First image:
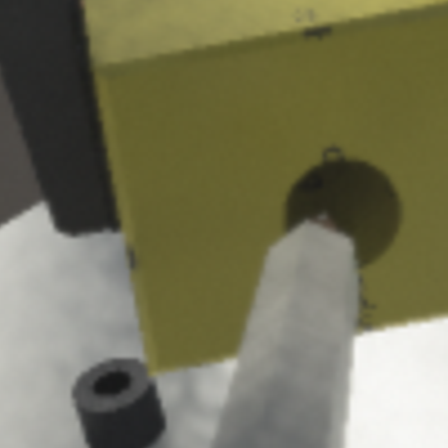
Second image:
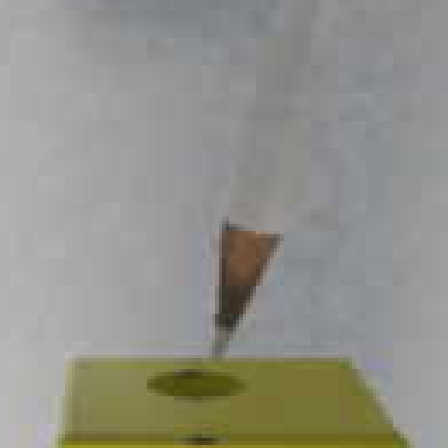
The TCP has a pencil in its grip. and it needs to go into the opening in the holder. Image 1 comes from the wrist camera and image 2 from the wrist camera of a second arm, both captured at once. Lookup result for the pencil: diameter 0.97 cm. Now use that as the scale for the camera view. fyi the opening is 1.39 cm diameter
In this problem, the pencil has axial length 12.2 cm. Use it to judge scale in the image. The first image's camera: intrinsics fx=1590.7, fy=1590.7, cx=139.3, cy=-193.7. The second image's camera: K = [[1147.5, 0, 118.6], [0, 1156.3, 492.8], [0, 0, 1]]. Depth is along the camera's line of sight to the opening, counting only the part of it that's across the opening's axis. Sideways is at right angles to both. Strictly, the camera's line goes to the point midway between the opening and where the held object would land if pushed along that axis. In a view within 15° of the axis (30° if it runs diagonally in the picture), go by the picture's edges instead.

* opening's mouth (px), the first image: x=342, y=215
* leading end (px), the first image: x=323, y=217
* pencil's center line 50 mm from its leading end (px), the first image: x=294, y=373
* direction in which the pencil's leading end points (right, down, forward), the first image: [0.16, 0.00, 0.99]
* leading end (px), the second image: x=217, y=358
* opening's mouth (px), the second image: x=195, y=384
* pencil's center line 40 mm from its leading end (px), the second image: x=296, y=62
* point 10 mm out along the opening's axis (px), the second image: x=197, y=314
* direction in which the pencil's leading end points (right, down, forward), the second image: [-0.20, 0.84, 0.51]
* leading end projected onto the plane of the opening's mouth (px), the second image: x=216, y=388
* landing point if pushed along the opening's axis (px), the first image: x=316, y=203

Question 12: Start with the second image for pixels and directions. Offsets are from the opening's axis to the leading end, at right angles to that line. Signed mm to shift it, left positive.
3 mm

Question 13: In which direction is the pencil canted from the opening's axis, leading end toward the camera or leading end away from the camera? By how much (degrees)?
away, 8°

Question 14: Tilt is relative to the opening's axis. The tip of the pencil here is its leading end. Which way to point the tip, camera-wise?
Toward the camera.

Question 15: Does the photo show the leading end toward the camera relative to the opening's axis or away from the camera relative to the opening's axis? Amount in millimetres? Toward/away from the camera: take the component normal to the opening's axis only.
toward, 2 mm

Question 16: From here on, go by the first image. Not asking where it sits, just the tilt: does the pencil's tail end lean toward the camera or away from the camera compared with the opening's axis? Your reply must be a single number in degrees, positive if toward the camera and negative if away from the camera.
+12
